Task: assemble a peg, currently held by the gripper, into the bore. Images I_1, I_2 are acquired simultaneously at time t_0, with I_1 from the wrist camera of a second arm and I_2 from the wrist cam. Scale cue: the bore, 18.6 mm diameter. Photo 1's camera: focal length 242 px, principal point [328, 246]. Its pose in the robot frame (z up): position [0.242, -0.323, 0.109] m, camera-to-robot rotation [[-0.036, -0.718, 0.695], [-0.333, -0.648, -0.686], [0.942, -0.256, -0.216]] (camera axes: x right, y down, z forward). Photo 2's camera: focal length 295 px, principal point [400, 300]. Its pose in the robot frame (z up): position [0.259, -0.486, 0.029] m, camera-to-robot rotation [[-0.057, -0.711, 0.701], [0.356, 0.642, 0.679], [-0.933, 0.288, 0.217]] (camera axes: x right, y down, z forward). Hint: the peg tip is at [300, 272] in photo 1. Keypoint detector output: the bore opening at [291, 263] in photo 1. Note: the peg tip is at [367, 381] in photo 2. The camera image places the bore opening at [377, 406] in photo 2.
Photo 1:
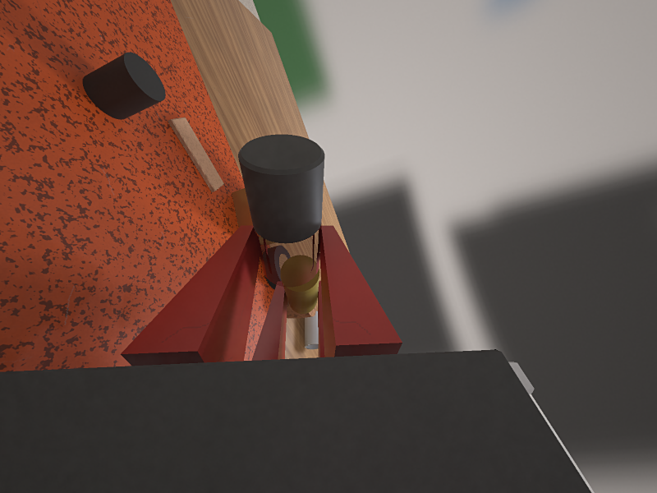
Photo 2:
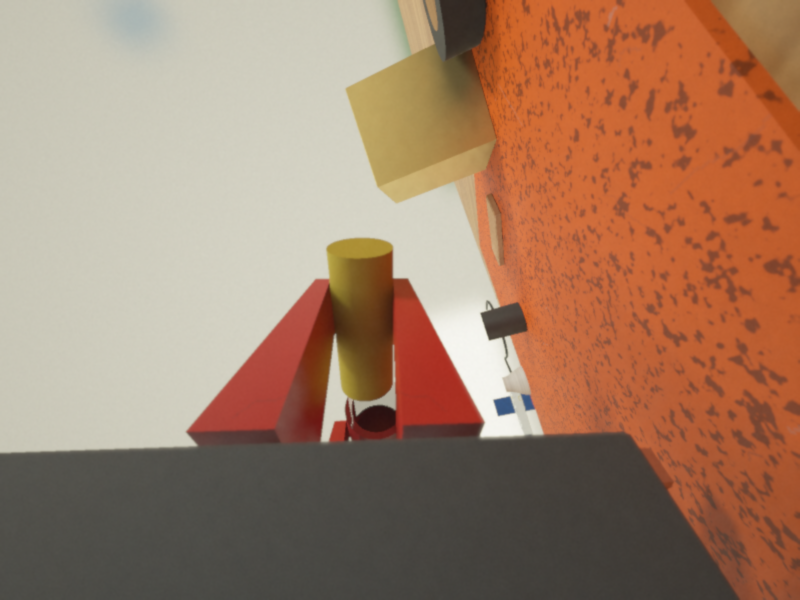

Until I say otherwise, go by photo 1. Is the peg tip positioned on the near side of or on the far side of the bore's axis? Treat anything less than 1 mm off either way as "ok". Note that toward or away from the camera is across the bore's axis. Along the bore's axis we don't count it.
Far side
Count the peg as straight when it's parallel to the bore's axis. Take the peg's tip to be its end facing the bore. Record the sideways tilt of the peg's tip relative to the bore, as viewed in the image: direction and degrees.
Left, 2°
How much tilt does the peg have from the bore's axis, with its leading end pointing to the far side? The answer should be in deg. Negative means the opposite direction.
-17
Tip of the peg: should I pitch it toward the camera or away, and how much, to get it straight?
Away, 17°
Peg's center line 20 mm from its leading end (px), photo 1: [301, 286]
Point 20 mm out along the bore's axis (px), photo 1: [293, 290]
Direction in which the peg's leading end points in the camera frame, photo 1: [0.06, -0.45, -0.89]
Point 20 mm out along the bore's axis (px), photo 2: [375, 377]
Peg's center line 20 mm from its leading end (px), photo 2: [364, 333]
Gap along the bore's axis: 10.9 mm
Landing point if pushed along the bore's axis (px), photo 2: [368, 396]
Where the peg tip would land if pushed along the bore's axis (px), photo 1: [299, 256]
